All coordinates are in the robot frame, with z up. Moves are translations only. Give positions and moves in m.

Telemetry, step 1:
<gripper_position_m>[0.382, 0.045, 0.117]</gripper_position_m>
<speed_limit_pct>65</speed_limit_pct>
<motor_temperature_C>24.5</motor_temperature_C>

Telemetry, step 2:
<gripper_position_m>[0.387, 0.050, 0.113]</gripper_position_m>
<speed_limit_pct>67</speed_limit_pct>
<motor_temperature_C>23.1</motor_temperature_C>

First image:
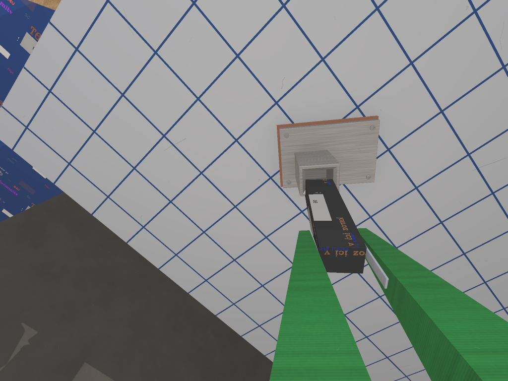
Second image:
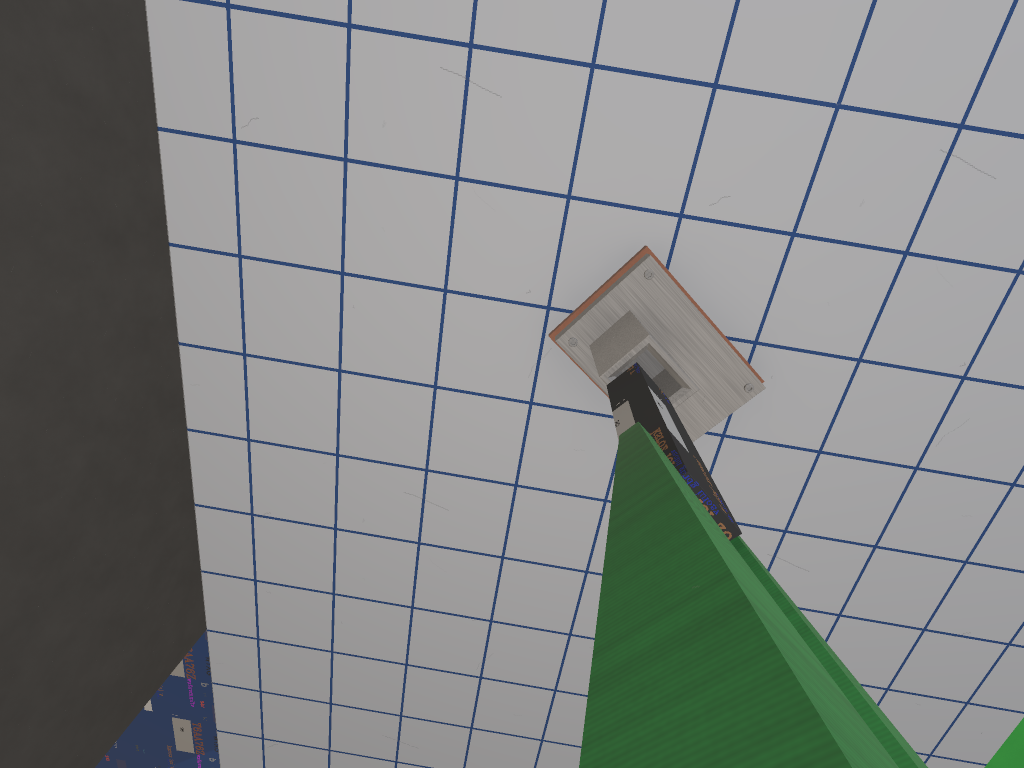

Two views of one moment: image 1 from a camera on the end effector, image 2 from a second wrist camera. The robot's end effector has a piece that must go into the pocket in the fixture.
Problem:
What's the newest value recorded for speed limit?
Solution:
67%
